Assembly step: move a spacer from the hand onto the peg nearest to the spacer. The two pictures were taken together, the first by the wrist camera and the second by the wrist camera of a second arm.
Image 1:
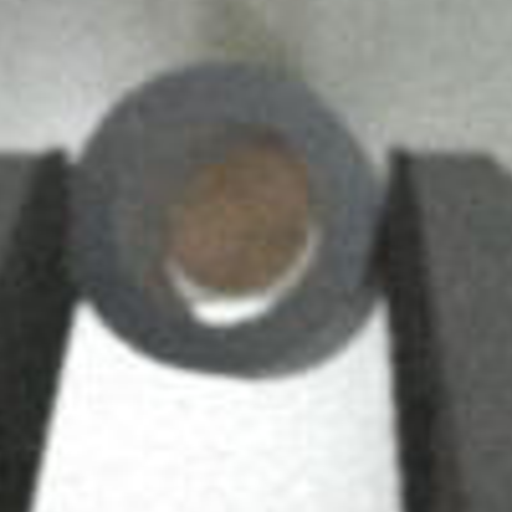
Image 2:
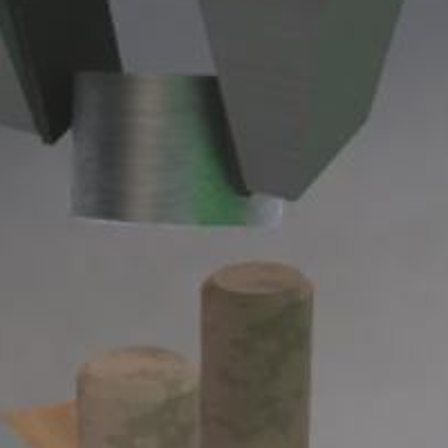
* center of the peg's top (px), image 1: (231, 223)
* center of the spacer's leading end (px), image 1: (256, 241)
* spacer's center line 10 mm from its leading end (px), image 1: (222, 220)
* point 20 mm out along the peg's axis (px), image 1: (190, 274)
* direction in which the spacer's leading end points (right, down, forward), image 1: [0.16, 0.13, 0.98]
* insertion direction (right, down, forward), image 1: [0.07, -0.14, 0.99]
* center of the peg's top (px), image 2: (137, 365)
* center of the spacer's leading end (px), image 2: (172, 221)
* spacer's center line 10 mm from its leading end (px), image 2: (181, 97)
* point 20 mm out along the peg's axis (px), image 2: (133, 139)
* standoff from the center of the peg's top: 13 mm
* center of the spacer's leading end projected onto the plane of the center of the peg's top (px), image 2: (173, 369)
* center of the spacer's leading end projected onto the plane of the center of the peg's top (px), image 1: (276, 210)

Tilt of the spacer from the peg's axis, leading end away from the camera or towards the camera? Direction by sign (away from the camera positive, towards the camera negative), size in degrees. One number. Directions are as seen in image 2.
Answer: -15.7

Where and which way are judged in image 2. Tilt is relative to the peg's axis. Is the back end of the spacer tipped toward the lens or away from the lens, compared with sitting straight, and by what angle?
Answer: Away from the lens, 15.7°

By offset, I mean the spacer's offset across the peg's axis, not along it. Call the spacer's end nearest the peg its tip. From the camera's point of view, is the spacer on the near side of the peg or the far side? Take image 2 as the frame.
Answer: The near side.

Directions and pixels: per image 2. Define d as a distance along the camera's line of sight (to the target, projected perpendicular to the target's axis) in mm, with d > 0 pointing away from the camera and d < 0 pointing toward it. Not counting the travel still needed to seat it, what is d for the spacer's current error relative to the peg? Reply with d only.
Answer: -1

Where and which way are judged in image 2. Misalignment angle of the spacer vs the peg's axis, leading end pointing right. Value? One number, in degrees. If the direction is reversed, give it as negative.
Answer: -4.4

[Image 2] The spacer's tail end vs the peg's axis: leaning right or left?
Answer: right

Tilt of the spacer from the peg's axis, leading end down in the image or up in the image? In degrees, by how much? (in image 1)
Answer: 15.3 degrees down

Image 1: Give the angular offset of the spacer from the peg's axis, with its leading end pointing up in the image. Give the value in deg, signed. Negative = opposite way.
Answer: -15.3
